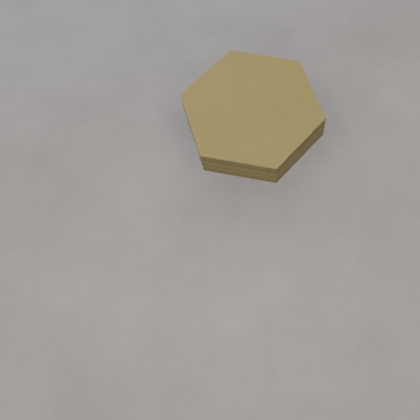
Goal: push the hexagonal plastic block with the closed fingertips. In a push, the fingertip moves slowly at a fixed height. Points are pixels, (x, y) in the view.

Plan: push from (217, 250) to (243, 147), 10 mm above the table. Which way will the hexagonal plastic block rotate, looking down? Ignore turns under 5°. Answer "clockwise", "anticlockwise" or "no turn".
no turn
